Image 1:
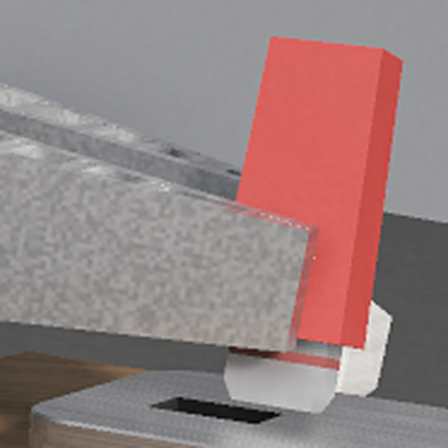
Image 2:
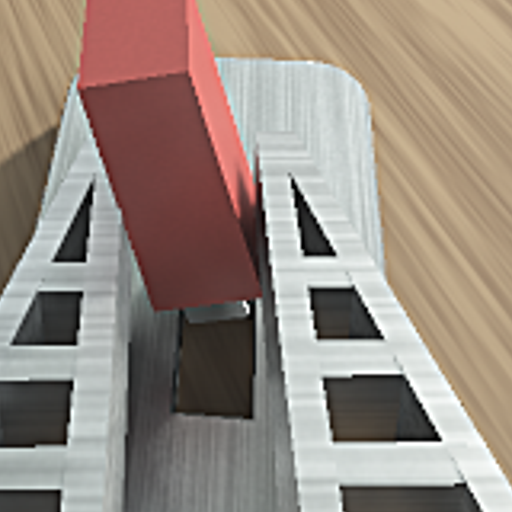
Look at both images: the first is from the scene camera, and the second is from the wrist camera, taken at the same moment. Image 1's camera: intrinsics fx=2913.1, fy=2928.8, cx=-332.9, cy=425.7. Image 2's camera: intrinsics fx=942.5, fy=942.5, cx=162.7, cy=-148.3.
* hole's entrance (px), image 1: [215, 410]
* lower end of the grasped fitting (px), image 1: [276, 406]
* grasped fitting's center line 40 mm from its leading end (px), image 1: [327, 103]
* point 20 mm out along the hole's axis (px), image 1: [229, 261]
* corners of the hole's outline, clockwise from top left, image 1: [150, 406], [178, 397], [281, 413], [254, 423]
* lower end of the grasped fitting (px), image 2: [219, 282]
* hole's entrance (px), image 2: [215, 353]
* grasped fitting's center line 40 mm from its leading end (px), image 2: [150, 75]
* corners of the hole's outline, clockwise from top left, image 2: [183, 295], [253, 300], [251, 417], [173, 410]
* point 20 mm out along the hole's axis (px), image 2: [212, 262]
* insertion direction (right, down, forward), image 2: [0.04, 0.82, 0.57]
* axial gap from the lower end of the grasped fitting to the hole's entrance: 1.8 mm
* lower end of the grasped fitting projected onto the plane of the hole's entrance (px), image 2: [219, 290]
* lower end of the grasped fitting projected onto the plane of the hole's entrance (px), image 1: [274, 420]

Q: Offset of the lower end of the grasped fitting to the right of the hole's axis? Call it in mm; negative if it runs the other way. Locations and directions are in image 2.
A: +0.8

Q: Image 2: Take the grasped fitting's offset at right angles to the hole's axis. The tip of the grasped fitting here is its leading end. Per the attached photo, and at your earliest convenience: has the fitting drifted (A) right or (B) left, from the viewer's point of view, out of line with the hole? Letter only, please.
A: A

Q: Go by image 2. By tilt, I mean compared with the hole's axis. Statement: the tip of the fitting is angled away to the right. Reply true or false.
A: true

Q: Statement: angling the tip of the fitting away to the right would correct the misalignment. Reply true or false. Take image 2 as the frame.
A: false

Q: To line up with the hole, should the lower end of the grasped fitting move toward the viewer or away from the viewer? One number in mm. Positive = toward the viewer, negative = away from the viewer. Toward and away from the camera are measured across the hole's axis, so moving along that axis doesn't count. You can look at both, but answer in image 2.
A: +8.4

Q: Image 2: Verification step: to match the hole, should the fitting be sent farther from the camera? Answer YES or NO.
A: NO

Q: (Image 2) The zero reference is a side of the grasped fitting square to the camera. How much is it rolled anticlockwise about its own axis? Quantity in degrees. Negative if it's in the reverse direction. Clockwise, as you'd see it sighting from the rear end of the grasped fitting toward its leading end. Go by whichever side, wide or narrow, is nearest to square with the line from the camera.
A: -15

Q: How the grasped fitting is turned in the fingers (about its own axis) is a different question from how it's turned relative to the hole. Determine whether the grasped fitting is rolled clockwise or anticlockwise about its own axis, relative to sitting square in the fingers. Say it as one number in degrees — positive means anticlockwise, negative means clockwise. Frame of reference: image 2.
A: 0

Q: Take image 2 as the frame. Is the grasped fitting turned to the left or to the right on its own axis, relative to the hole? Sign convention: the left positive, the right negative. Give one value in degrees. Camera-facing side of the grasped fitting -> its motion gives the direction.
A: -6

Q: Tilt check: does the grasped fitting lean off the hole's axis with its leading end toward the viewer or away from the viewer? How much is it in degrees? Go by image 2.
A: toward, 1°
